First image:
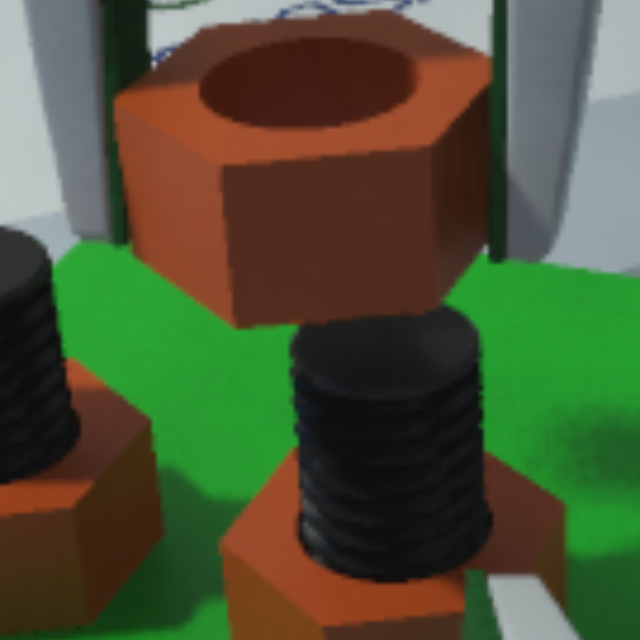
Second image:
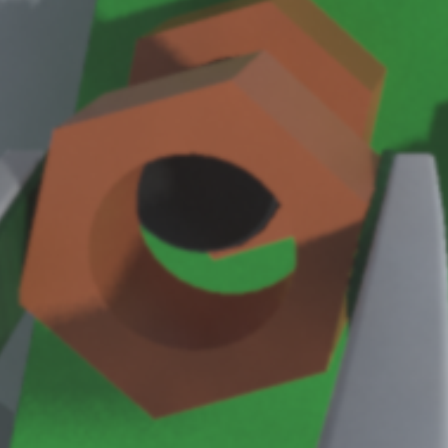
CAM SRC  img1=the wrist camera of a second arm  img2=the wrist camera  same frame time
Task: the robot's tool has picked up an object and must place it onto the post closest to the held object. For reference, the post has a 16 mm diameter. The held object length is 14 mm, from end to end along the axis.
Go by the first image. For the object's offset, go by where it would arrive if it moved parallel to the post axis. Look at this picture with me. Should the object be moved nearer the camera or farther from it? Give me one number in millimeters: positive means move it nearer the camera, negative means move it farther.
+1.0 mm
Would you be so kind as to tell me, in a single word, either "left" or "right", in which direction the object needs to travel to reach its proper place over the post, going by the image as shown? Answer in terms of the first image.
right
